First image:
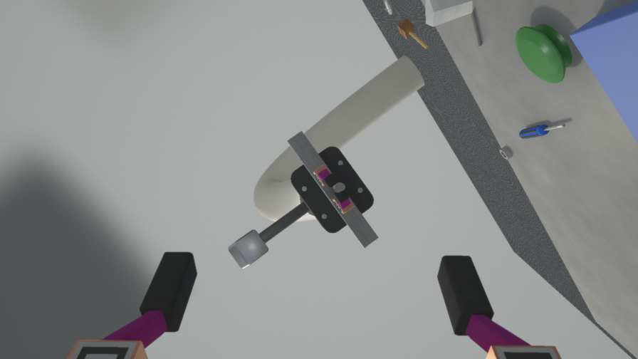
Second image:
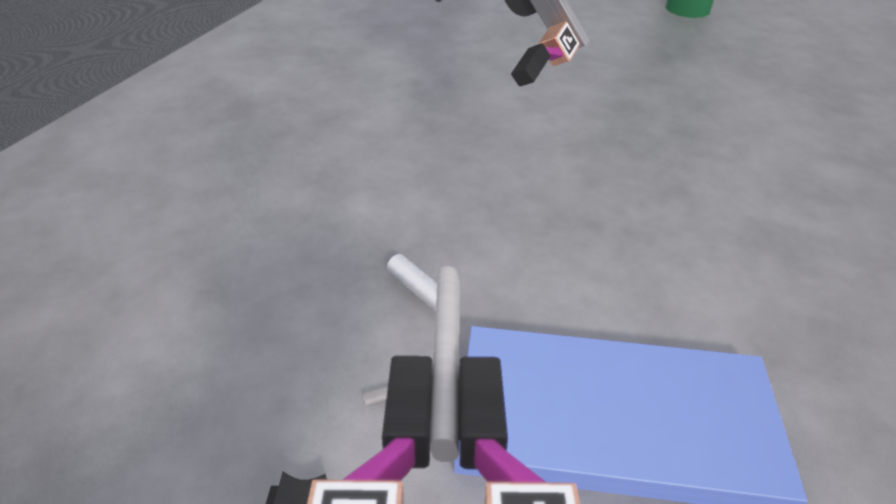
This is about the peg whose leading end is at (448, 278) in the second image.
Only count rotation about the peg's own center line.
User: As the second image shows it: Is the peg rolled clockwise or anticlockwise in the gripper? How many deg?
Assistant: 10° anticlockwise
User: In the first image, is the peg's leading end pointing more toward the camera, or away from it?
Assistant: Toward
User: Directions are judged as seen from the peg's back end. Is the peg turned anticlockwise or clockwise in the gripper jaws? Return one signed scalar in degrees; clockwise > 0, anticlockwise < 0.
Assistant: -10
